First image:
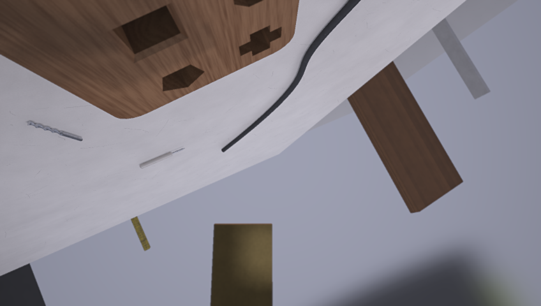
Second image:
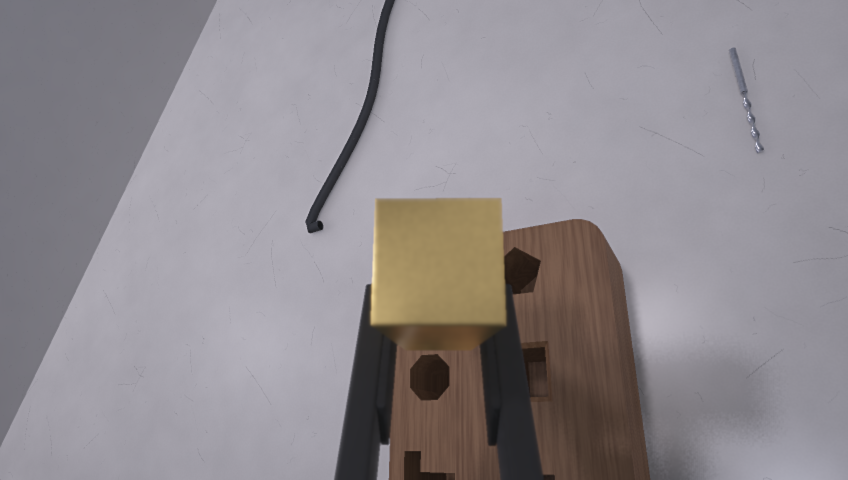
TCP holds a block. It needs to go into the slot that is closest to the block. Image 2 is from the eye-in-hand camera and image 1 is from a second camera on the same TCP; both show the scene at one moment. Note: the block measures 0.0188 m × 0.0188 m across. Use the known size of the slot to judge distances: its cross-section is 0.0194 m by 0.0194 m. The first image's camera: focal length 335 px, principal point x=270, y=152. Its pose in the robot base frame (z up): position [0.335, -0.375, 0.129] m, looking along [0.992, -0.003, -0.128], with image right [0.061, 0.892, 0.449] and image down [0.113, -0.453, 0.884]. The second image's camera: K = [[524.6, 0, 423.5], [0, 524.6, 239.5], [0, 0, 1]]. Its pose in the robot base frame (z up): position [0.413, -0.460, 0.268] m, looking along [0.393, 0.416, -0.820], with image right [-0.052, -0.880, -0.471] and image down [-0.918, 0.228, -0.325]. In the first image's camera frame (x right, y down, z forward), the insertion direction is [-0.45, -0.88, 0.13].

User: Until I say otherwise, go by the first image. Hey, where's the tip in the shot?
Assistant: x=245, y=225
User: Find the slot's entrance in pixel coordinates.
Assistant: x=151, y=35
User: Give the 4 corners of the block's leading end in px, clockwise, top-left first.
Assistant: x=213, y=223, x=272, y=223, x=272, y=226, x=222, y=226
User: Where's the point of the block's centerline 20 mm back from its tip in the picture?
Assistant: x=244, y=286
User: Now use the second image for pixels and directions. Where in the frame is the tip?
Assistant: x=438, y=317
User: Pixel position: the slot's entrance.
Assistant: x=521, y=372
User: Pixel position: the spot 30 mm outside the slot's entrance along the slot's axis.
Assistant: x=494, y=362
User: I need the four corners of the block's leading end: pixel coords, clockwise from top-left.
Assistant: x=406, y=285, x=469, y=285, x=471, y=350, x=405, y=350
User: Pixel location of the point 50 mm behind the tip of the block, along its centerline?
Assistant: x=438, y=291
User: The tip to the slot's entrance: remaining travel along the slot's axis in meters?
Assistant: 0.074 m
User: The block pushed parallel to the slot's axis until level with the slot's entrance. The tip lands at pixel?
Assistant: x=520, y=354
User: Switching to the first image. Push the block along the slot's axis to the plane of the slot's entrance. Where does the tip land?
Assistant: x=158, y=44
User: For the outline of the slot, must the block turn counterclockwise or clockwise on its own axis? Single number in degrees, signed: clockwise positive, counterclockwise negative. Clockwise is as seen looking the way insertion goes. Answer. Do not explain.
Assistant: -2
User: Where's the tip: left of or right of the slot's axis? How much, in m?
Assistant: Right, 0.001 m
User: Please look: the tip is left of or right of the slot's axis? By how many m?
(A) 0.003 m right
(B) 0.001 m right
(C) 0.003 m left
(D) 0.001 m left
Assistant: B
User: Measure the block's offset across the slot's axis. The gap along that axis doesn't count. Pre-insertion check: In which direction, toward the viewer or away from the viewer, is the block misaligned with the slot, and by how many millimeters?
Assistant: Away from the viewer, 7 mm
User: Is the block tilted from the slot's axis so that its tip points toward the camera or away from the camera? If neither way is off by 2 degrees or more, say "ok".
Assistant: Away
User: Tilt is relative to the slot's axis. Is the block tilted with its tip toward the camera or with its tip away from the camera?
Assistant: It's tilted 5° with its tip away from the camera.
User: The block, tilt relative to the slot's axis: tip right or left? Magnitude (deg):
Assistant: Right, 27 degrees
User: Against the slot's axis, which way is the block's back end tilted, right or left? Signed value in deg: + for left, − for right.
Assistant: +27
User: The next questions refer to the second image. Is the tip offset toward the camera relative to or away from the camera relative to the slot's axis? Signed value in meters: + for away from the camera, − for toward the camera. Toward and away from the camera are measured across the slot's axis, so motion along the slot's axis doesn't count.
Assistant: +0.003
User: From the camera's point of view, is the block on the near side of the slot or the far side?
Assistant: The far side.
